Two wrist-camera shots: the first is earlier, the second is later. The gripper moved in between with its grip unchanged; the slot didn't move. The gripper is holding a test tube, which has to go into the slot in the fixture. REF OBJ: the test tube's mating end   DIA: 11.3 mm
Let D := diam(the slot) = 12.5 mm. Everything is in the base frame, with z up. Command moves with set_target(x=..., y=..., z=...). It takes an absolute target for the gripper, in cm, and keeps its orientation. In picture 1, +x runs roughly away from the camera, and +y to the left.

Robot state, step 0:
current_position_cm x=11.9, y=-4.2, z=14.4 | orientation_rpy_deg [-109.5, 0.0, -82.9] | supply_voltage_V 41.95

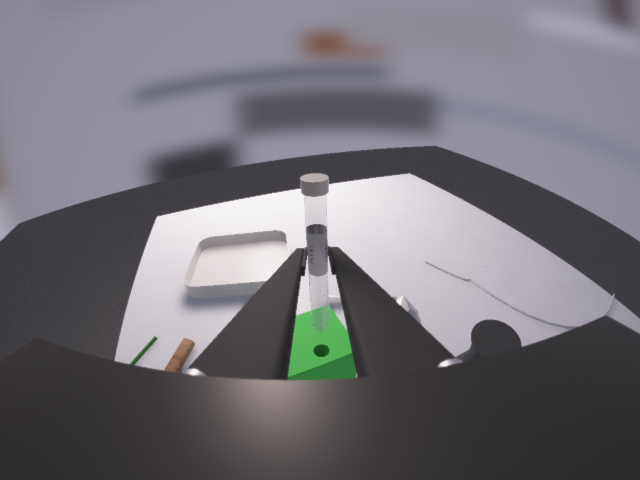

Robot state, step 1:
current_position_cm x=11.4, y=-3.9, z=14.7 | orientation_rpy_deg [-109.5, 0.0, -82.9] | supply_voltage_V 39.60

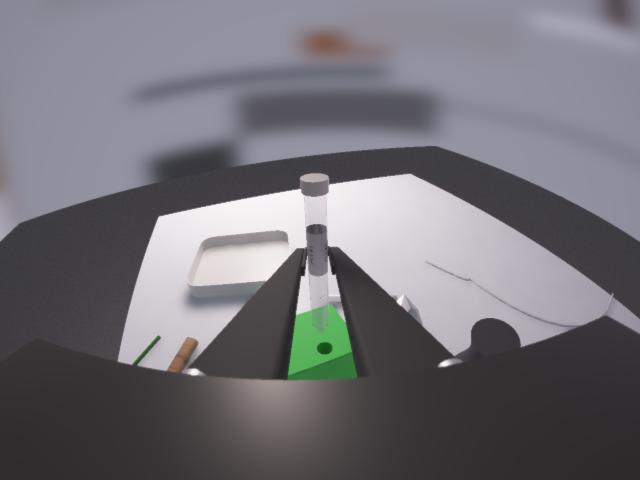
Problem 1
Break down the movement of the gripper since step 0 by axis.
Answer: x=-0.5, y=0.3, z=0.3
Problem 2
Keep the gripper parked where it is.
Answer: set_target(x=11.4, y=-3.9, z=14.7)
